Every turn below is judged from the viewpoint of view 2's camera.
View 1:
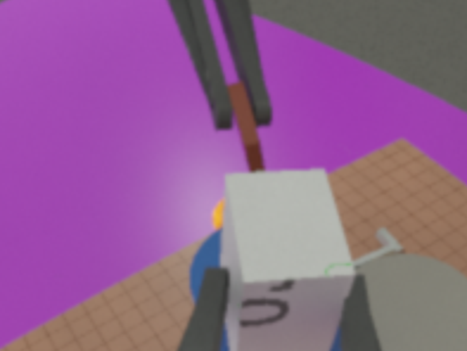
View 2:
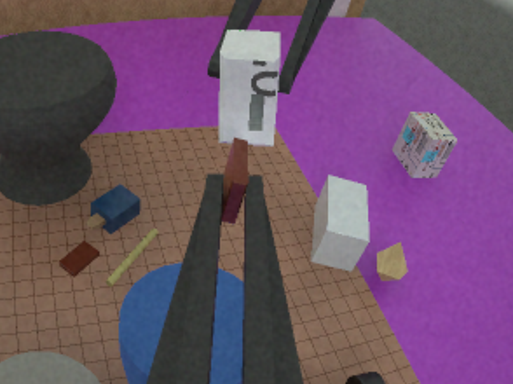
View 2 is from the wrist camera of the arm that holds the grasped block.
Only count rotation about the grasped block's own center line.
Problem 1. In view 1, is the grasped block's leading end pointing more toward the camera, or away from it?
toward
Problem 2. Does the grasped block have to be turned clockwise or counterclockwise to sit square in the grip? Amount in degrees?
counterclockwise, 12 degrees
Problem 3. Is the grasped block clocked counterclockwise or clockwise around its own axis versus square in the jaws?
clockwise
